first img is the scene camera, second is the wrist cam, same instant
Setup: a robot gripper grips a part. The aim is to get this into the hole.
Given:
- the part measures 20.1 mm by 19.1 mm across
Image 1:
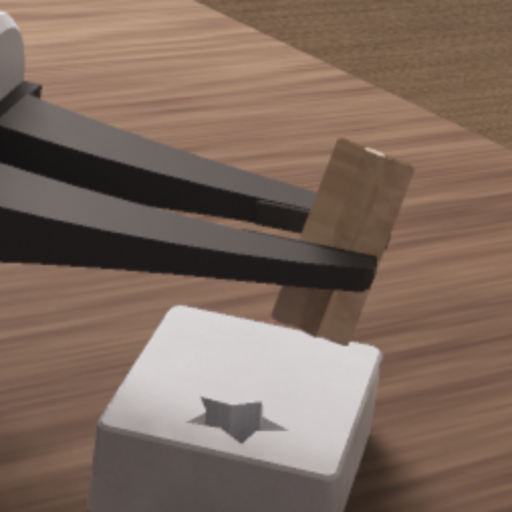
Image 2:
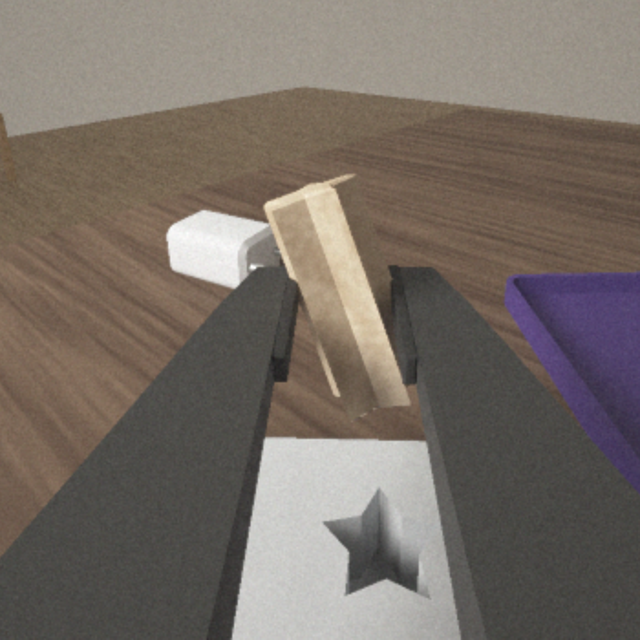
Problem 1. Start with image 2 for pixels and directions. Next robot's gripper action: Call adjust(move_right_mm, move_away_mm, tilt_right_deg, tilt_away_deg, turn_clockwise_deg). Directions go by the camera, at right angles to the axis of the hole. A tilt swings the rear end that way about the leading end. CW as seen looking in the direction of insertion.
adjust(1.5, -13.5, 20, -9, 0)
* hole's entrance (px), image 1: (235, 418)
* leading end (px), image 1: (306, 330)
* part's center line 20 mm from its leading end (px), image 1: (336, 250)
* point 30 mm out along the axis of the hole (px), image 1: (252, 301)
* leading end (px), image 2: (379, 393)
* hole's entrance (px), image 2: (383, 542)
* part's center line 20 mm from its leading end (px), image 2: (348, 306)
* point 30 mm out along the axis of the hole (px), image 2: (386, 423)
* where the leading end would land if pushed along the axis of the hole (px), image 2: (377, 485)
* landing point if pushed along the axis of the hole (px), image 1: (291, 430)
